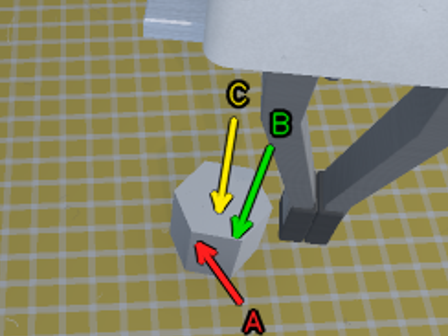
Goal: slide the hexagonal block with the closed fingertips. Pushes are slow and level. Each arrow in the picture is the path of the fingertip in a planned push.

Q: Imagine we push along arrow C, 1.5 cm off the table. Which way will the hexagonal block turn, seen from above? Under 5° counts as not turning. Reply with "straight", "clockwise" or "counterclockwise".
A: straight
